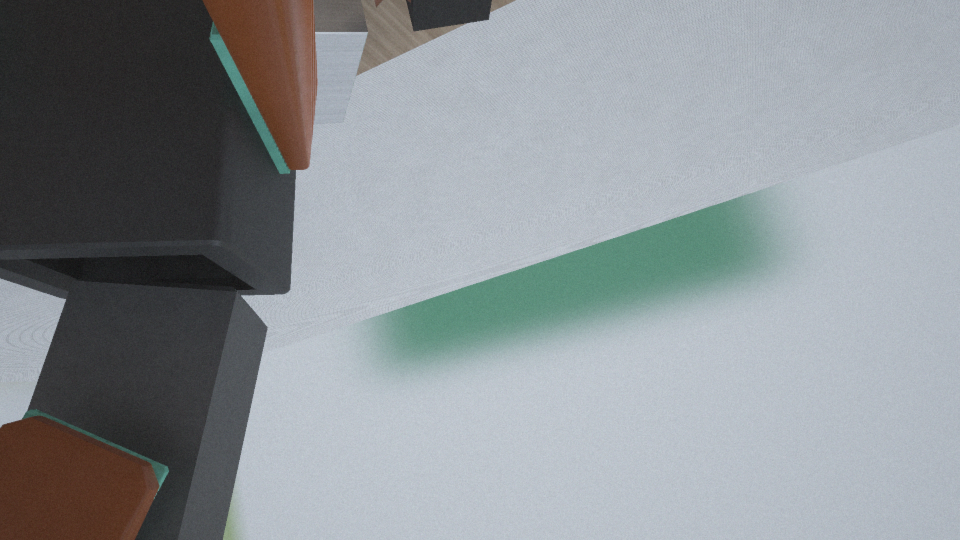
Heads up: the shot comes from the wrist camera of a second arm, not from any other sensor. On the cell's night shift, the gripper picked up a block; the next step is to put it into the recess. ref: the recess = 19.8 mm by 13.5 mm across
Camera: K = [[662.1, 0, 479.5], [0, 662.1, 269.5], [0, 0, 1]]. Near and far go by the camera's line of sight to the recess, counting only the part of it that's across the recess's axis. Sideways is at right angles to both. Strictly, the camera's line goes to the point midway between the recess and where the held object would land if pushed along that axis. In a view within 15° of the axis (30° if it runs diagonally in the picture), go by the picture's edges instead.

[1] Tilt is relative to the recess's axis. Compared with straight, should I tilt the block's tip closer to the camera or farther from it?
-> Closer to the camera.
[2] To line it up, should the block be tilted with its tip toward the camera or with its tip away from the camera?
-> Tilt it 6° with its tip toward the camera.
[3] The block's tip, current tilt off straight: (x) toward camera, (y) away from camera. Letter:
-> y
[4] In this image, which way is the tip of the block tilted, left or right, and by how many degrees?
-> Right, 9 degrees
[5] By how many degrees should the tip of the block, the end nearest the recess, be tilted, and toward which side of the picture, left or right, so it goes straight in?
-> 9° to the left
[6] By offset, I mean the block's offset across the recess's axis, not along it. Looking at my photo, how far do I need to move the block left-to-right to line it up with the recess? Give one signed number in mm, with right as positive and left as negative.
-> -5.0 mm
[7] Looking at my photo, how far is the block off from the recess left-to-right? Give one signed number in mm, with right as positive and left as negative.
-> +5.0 mm
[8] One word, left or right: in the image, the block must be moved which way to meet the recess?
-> left
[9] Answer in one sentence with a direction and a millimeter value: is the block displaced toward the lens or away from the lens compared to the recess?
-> It is displaced 2.0 mm away from the lens.
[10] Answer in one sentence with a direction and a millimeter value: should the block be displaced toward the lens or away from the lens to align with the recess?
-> It should be displaced 2.0 mm toward the lens.
